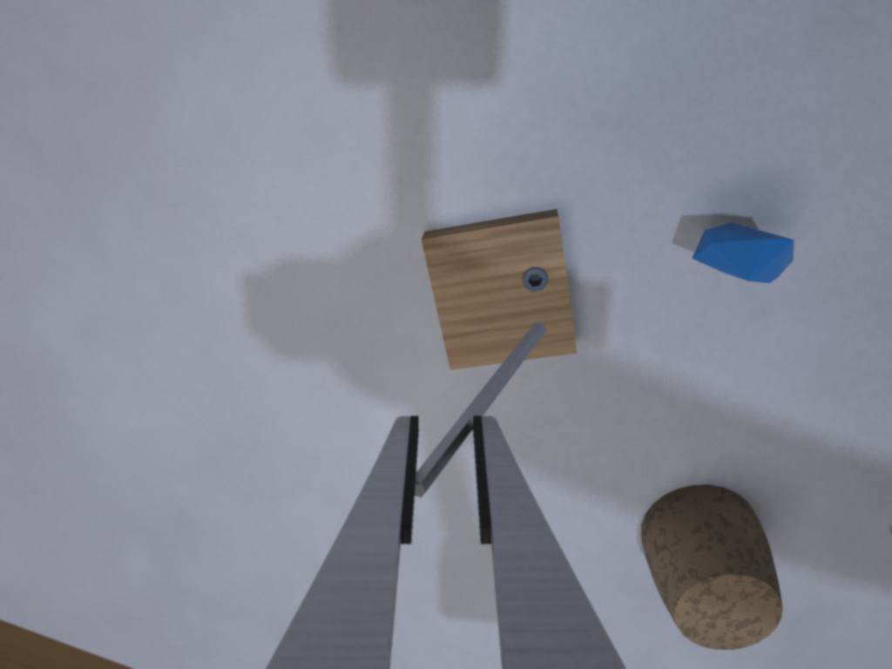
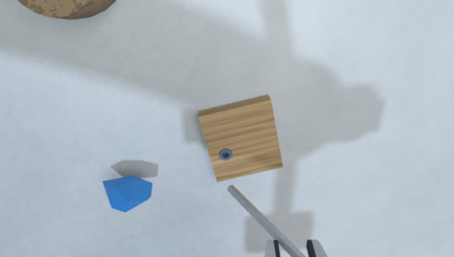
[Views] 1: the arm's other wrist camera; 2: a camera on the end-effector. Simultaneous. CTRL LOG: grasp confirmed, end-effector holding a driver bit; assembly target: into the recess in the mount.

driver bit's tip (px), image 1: [539, 328]
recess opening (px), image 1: [535, 280]
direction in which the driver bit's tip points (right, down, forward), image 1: [0.45, -0.46, 0.76]
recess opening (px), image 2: [225, 155]
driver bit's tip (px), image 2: [230, 188]
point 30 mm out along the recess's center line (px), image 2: [229, 181]
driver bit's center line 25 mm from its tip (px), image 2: [252, 210]
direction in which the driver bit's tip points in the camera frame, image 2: [-0.44, -0.31, 0.84]
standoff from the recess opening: 37.7 mm
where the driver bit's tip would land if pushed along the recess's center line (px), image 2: [225, 154]
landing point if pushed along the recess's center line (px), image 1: [535, 282]
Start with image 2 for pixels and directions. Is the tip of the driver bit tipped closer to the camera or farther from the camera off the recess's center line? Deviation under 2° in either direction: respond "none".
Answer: farther
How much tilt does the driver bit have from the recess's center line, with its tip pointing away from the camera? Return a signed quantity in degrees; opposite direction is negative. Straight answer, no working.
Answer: 3
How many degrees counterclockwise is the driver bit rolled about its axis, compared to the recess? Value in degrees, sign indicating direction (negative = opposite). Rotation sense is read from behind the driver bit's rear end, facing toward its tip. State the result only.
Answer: -11
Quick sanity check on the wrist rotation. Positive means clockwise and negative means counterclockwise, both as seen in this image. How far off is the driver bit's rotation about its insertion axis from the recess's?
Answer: 11°
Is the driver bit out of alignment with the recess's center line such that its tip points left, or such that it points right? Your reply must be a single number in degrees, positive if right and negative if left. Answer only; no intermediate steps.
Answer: -22
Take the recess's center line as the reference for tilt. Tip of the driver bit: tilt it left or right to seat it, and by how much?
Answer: Right by 22°
